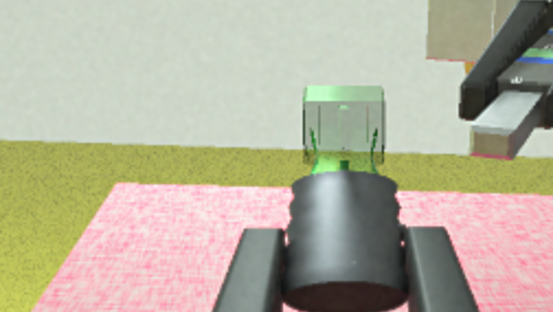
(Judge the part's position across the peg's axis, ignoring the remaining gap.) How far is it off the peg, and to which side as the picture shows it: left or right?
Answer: 27.6 mm to the left

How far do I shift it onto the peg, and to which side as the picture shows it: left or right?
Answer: 27.6 mm to the right

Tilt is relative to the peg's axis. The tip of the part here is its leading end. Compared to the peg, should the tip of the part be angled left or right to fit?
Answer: Right.

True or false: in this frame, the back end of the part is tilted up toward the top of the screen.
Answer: False

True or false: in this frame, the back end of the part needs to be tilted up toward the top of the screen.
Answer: True

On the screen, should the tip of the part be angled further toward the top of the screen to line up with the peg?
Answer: No

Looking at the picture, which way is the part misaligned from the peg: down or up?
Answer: Up

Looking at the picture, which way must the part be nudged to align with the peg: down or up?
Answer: Down

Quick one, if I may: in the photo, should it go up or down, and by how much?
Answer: Down, 3.7 mm
